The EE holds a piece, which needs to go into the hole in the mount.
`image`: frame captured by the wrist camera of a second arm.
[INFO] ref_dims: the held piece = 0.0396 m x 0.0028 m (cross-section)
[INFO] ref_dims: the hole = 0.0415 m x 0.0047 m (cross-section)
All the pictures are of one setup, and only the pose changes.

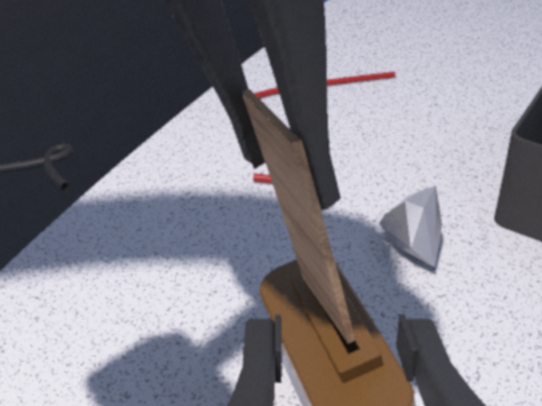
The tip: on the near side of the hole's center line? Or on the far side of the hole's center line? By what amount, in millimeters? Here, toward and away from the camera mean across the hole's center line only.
3.1 mm to the far side

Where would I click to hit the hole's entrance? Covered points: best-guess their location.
[332, 313]

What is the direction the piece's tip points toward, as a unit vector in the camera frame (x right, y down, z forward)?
[0.26, 0.65, 0.71]

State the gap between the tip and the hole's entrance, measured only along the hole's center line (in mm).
0.3

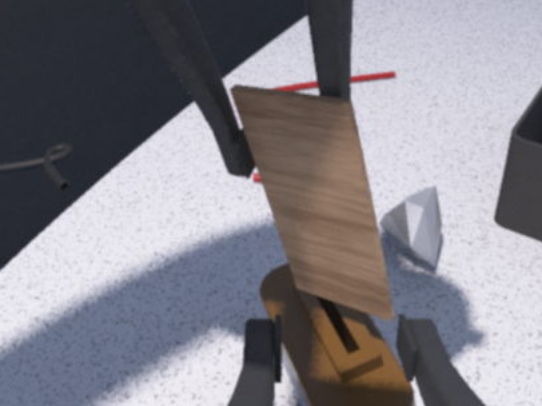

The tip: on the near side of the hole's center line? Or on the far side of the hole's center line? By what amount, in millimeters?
5.0 mm to the near side

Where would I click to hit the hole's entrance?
[332, 313]

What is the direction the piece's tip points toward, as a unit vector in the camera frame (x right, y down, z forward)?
[0.25, 0.65, 0.72]

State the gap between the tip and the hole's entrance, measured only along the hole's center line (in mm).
9.6

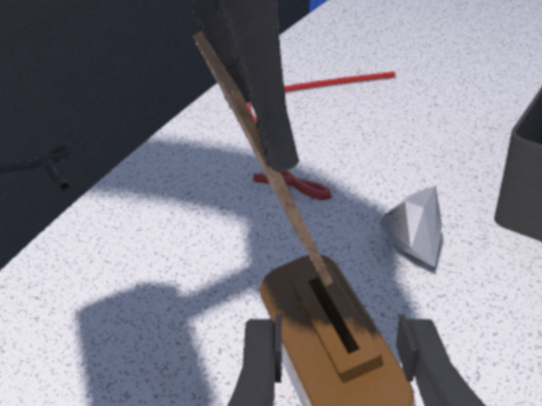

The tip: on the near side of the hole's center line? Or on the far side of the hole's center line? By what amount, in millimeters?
13.7 mm to the far side

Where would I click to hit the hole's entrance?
[332, 313]

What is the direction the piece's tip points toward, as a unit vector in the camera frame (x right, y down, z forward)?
[0.35, 0.53, 0.77]

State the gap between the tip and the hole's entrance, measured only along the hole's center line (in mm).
22.4
